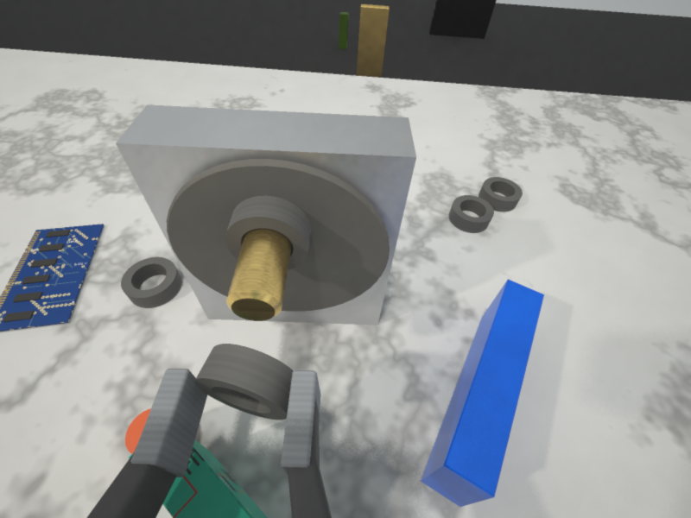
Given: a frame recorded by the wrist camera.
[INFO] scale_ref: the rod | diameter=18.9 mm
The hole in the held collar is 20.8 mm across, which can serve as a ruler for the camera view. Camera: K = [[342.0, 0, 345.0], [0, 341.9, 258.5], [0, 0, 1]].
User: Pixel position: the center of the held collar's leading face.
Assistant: (256, 366)
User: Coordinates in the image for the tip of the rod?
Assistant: (253, 310)
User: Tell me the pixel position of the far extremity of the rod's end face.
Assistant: (251, 320)
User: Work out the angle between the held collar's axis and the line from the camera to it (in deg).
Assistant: 73 deg
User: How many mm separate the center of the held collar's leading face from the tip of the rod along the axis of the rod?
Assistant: 13.6 mm
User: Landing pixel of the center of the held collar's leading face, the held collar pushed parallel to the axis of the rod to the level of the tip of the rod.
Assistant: (263, 331)
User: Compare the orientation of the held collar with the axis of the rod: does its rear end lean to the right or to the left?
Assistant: Left
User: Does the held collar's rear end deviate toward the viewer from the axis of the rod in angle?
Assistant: No
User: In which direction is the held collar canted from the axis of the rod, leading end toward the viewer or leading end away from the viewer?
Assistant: Toward
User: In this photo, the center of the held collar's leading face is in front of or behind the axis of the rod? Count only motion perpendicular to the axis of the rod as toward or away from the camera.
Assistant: Behind
